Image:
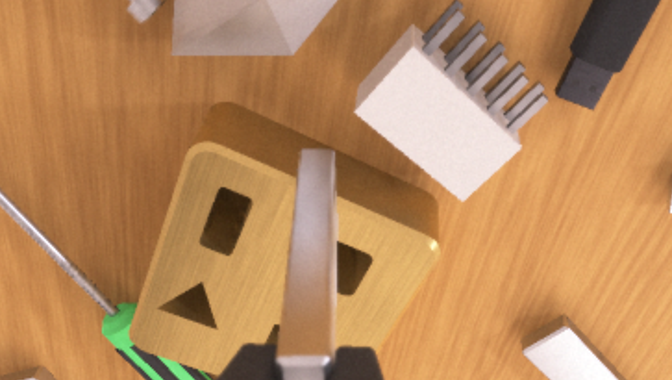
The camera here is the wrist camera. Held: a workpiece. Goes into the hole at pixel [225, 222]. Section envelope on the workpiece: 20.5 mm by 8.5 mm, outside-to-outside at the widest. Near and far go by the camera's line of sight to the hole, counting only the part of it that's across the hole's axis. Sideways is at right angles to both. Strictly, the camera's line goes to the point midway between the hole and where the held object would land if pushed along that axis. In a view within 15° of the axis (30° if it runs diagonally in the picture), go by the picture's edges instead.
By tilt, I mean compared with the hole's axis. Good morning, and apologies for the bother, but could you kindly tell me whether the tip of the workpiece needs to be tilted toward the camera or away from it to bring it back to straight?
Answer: Toward

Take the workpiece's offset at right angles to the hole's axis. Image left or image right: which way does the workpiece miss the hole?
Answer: Image right

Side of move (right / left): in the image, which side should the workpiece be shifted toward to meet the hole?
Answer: Left

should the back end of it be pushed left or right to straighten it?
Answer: left

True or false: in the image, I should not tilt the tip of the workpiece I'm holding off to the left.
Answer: True

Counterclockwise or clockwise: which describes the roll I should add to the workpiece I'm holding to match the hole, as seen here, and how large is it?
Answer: Clockwise, 25°.

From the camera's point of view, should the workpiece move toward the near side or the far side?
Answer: Toward the far side.
